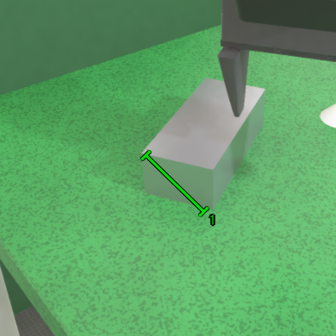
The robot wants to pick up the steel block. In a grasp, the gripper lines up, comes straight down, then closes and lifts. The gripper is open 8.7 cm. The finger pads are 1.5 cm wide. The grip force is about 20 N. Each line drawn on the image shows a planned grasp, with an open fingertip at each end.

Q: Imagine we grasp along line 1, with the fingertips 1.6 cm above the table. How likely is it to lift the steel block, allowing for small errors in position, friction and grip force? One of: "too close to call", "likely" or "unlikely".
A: unlikely
